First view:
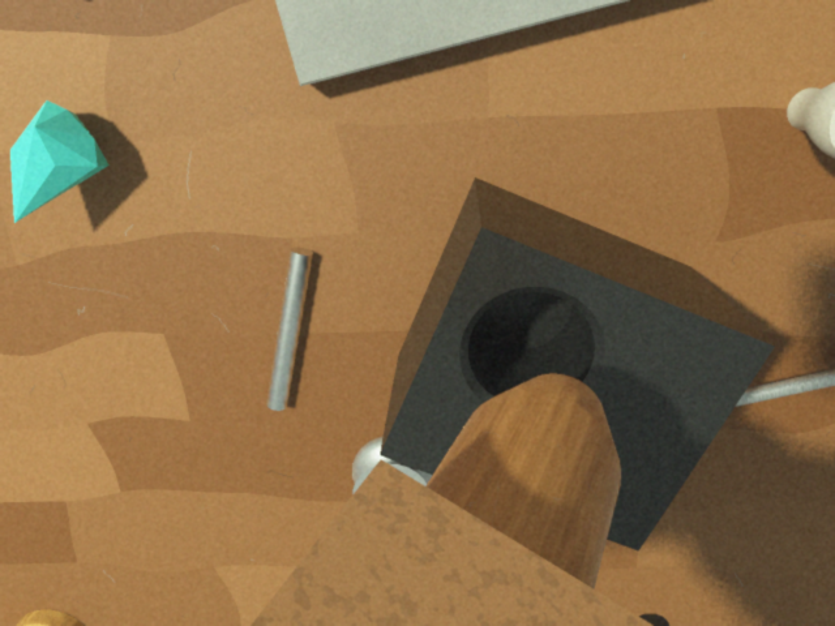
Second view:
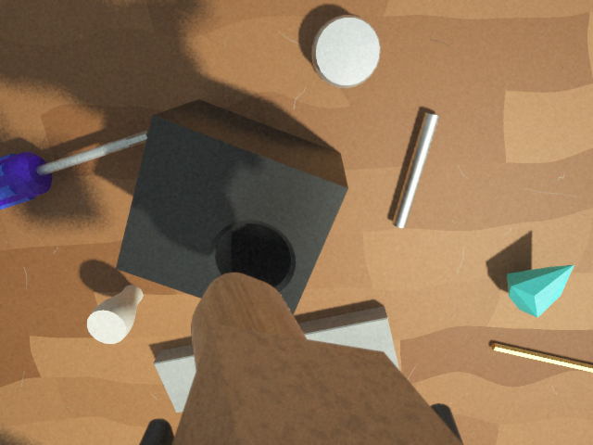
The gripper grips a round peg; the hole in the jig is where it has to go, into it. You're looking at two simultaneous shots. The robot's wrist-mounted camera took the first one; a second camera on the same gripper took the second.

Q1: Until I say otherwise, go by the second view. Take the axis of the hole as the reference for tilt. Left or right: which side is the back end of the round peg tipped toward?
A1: Right
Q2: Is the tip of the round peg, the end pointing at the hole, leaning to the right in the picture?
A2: No
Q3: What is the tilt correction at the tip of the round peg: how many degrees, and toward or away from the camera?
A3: 10° toward the camera
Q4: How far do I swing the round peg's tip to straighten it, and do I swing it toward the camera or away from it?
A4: 10°, toward the camera
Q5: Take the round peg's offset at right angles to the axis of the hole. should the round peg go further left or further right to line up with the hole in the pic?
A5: further right
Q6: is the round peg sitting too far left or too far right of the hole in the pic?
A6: too far left
